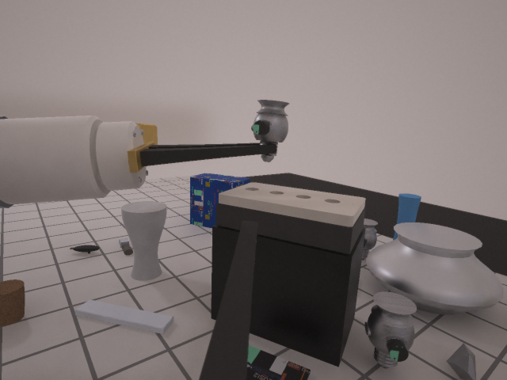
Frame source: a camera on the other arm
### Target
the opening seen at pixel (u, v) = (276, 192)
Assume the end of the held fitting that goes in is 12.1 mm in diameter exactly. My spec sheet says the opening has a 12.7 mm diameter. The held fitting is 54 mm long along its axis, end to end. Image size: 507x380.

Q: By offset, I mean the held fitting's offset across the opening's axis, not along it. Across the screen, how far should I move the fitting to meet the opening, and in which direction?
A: 10.5 mm to the right

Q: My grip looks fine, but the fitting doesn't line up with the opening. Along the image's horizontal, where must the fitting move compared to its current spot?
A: To the right of it.

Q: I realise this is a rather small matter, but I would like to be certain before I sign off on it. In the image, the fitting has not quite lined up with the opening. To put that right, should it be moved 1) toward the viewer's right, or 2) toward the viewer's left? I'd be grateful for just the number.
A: 1

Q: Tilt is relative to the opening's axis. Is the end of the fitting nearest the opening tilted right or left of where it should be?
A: left

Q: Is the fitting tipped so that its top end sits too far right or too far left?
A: right

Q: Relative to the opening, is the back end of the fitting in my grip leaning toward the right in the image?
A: Yes

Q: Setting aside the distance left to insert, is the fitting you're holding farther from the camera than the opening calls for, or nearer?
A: Farther

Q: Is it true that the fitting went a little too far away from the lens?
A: Yes
